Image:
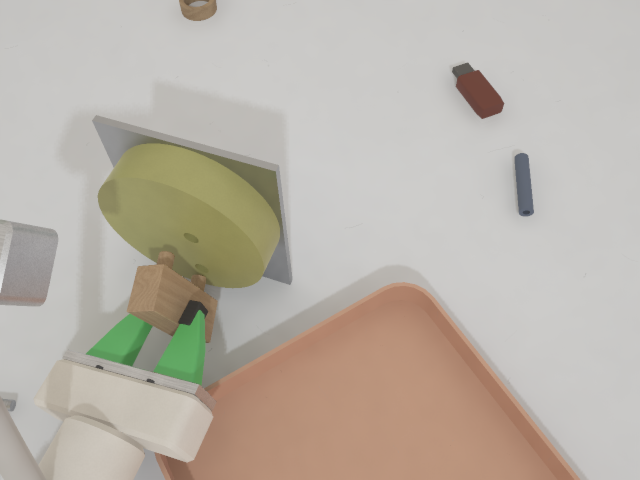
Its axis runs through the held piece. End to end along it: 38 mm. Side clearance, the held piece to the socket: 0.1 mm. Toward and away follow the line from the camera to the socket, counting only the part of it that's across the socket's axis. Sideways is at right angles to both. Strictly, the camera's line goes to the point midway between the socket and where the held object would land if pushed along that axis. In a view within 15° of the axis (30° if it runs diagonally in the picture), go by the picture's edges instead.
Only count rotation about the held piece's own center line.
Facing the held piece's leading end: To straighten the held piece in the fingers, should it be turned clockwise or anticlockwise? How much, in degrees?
anticlockwise, 2.6 degrees
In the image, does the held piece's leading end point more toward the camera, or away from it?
away
